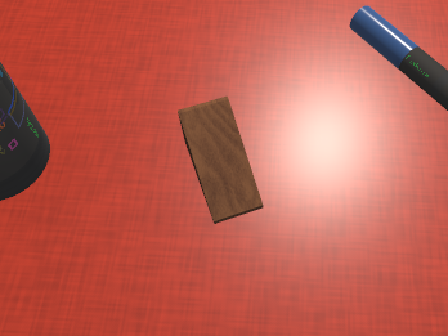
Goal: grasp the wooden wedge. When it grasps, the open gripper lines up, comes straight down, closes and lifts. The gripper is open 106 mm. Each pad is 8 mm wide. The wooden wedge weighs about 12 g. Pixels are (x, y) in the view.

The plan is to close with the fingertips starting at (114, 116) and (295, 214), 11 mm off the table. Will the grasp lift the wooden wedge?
No.
